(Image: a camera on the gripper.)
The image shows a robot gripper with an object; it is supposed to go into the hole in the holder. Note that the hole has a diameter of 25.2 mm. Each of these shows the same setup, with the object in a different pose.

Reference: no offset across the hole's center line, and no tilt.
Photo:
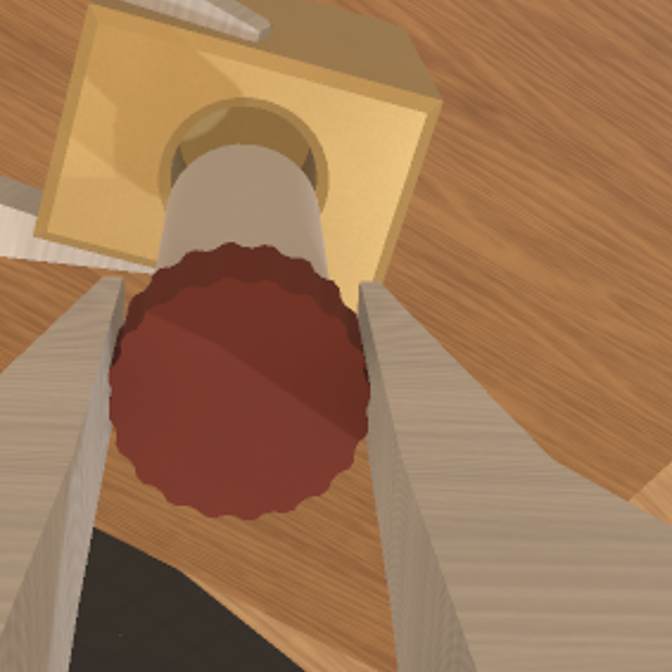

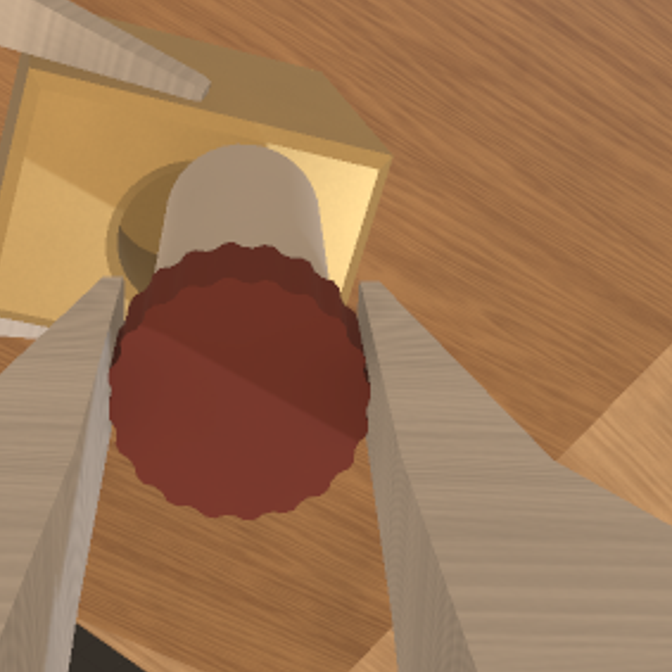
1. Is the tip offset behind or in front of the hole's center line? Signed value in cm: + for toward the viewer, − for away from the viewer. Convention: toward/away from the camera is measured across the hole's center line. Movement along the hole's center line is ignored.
0.53
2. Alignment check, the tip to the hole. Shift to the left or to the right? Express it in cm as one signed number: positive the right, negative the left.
-0.90
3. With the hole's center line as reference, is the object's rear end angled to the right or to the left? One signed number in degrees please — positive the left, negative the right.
7
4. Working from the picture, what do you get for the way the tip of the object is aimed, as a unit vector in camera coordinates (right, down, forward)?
[0.01, -0.33, 0.94]

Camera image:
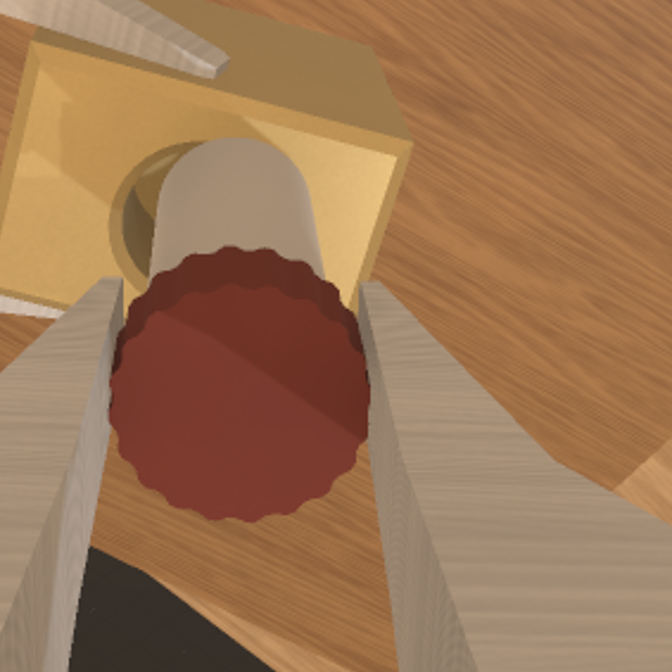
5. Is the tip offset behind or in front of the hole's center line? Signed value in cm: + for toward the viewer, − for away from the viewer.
0.36
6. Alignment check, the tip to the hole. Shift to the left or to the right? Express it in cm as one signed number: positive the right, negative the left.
-0.54
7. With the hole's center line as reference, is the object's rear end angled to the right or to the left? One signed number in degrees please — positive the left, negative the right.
0
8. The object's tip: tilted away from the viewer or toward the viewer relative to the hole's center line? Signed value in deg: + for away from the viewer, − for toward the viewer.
0
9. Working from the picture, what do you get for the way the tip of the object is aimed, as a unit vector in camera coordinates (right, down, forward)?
[-0.02, -0.36, 0.93]

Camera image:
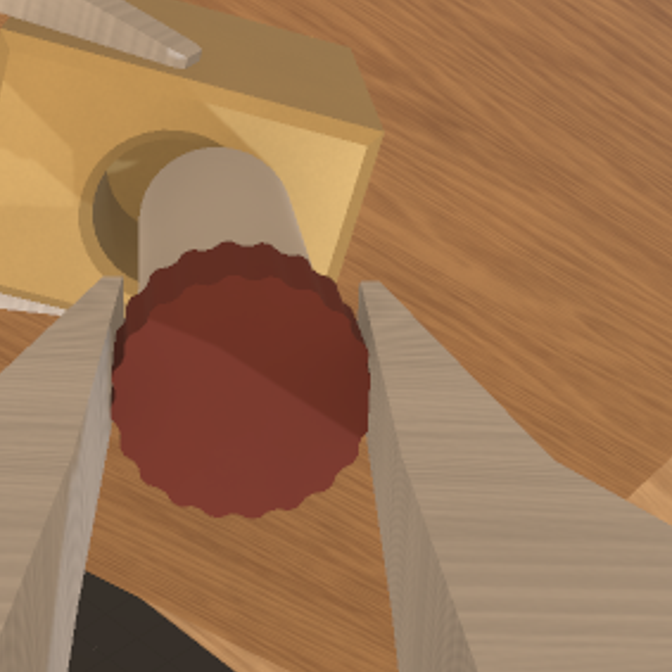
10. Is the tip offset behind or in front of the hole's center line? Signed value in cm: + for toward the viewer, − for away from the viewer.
0.07
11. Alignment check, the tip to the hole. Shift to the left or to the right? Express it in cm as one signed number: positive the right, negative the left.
-0.72
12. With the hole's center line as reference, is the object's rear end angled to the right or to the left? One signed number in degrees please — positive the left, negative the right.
-3
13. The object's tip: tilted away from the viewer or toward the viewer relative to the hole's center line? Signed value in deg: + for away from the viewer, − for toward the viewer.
1
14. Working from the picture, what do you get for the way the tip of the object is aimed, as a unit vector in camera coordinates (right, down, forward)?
[-0.06, -0.32, 0.94]

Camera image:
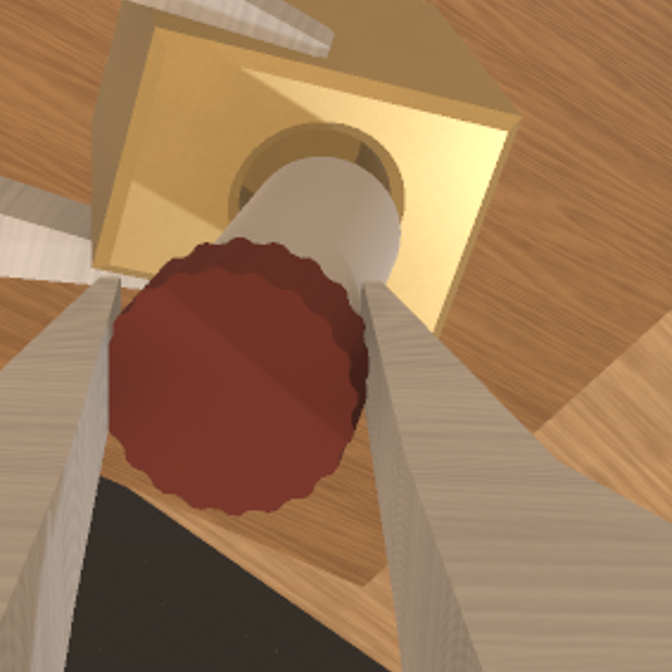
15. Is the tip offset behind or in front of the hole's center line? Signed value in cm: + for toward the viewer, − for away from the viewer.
-0.02
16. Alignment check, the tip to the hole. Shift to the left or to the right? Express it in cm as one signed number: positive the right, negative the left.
0.01
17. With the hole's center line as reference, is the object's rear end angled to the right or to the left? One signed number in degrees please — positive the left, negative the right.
14
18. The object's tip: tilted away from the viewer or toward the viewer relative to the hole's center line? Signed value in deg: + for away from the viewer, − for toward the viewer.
14
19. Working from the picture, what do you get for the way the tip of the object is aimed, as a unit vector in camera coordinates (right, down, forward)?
[0.22, -0.29, 0.93]

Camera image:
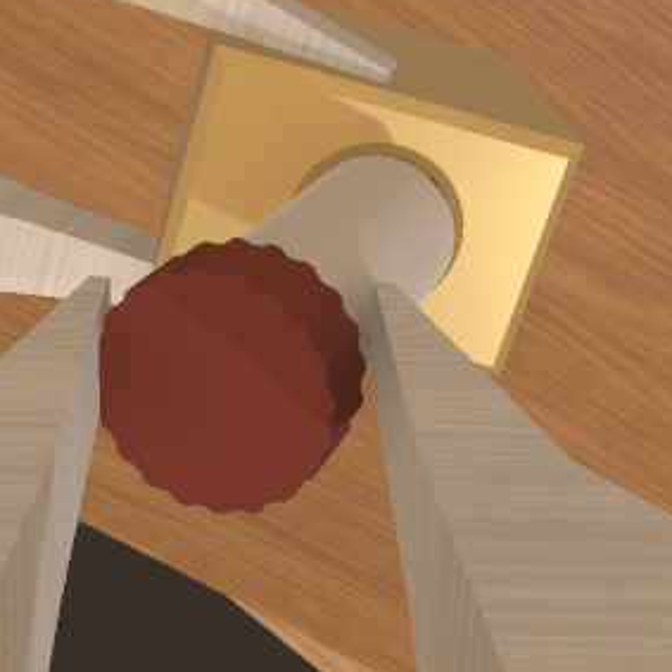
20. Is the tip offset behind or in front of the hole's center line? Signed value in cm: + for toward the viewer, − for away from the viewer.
0.29
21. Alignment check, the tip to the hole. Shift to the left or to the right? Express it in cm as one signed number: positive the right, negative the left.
-0.09
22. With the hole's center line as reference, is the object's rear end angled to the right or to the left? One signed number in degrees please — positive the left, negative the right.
20
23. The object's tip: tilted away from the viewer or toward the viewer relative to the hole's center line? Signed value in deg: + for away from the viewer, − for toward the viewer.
7
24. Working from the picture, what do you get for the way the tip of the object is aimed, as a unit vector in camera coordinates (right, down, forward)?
[0.37, -0.29, 0.88]

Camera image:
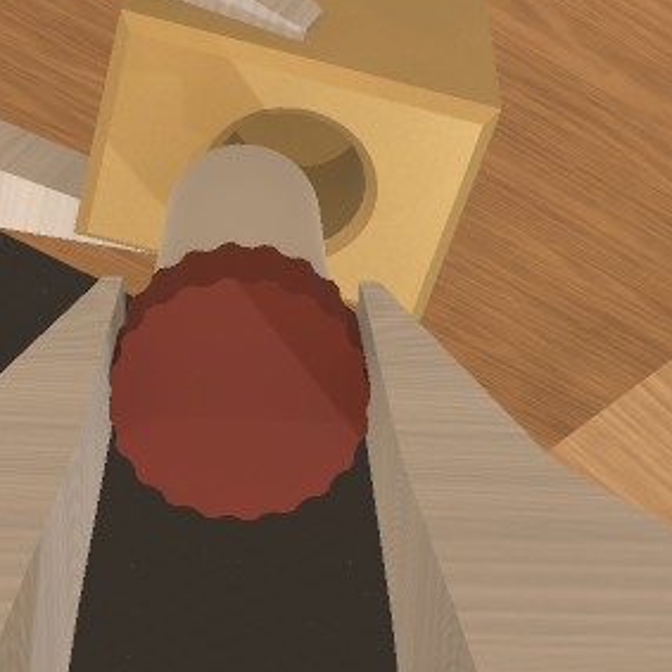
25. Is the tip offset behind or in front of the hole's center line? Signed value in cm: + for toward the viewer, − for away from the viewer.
-0.10
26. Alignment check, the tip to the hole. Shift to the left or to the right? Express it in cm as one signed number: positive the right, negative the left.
0.64
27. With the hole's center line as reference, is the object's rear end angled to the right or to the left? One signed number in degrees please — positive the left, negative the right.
-3
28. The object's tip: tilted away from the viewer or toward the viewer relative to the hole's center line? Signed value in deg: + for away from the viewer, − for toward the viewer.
13
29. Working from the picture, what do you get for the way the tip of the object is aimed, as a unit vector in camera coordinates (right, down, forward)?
[0.01, -0.33, 0.94]

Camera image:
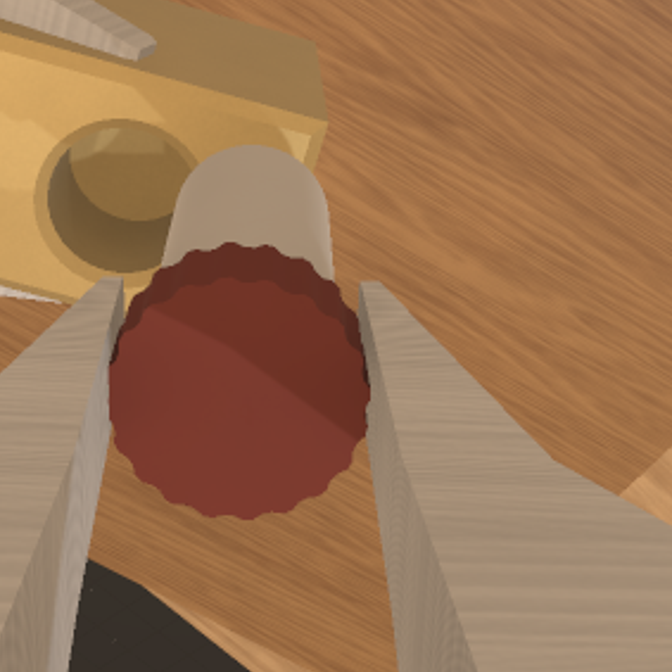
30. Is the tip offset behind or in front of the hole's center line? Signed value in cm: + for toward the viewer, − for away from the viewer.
0.48
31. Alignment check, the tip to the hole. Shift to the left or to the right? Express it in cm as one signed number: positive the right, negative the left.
-2.09
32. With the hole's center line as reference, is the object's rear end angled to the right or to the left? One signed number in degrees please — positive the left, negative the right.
1
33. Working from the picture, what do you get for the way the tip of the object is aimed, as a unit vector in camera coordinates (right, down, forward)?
[0.03, -0.33, 0.94]
